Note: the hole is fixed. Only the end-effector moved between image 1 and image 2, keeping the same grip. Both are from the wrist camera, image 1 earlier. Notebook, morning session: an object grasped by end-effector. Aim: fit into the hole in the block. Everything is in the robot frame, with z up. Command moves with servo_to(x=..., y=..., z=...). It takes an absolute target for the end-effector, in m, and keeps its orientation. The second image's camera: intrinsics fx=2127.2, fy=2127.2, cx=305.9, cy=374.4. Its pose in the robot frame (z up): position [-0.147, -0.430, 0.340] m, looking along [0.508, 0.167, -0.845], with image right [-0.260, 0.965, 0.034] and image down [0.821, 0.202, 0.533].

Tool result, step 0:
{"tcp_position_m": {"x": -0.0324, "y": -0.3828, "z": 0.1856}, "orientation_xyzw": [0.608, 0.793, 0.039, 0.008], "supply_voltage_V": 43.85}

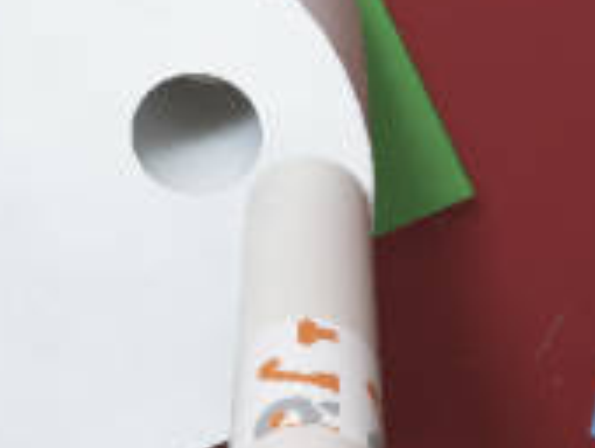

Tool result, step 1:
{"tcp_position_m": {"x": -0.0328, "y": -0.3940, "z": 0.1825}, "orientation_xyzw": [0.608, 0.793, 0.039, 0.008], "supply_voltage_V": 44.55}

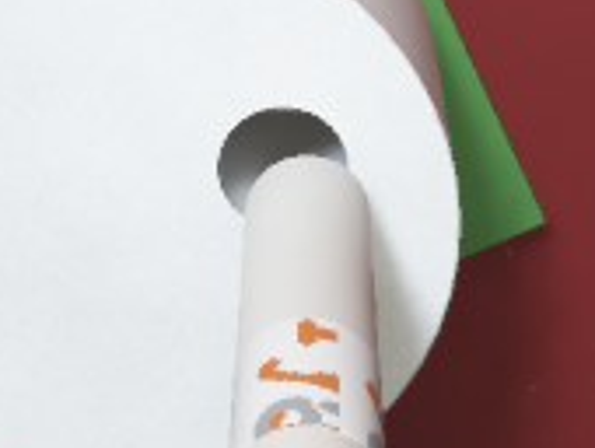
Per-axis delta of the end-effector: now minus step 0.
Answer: {"x": -0.0004, "y": -0.0112, "z": -0.0031}

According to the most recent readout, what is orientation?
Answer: [0.608, 0.793, 0.039, 0.008]

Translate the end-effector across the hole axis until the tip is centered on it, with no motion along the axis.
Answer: servo_to(x=-0.0368, y=-0.3982, z=0.1820)
